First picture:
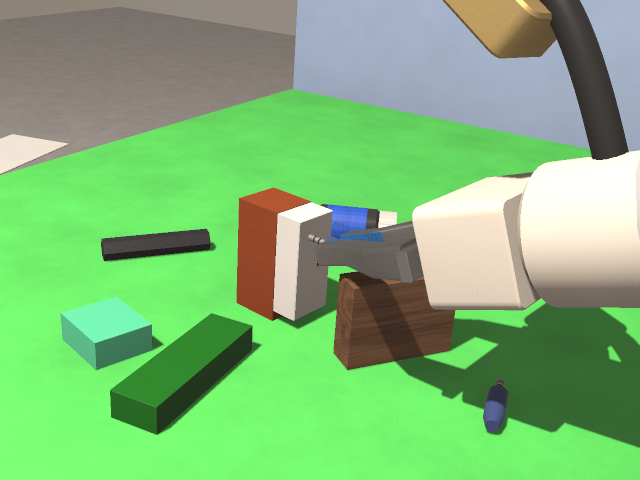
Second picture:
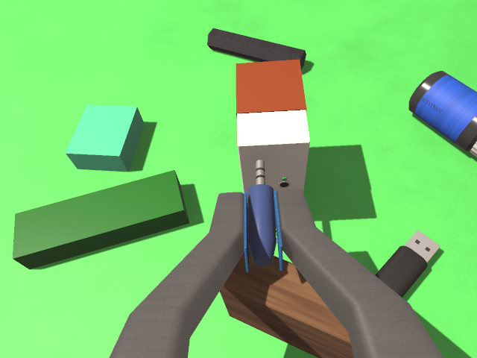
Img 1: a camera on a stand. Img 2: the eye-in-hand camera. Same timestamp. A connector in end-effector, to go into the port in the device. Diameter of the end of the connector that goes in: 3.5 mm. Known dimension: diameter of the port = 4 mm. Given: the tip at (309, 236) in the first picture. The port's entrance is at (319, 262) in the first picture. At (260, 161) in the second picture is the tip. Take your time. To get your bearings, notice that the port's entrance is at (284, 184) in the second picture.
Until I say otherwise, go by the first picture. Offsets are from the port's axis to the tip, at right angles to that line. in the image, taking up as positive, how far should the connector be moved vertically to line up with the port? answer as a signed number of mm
-11.0 mm
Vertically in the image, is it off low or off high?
High
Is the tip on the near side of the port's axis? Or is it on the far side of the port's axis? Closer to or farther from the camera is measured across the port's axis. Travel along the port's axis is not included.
near side
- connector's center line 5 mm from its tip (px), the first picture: (316, 239)
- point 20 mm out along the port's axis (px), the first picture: (346, 274)
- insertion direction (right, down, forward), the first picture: [-0.75, -0.30, 0.58]
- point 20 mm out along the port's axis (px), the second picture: (287, 226)
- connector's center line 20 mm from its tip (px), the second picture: (261, 205)
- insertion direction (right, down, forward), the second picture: [-0.01, -0.84, 0.55]
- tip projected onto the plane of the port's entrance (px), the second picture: (260, 161)
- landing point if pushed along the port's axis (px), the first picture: (309, 236)
